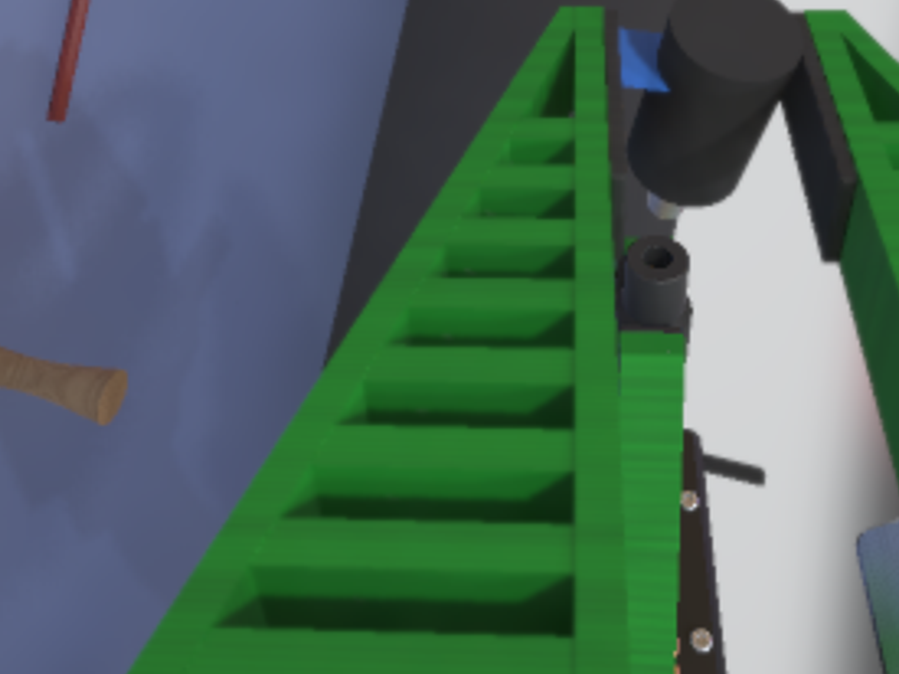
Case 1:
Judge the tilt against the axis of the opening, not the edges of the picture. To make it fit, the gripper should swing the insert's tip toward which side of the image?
Right
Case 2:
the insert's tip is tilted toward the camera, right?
no
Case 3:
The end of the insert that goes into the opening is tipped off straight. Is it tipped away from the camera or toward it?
away
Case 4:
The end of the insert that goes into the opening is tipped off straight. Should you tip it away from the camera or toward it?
toward
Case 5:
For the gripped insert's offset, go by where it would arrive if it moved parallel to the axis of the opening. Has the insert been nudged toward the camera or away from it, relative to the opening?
Toward it
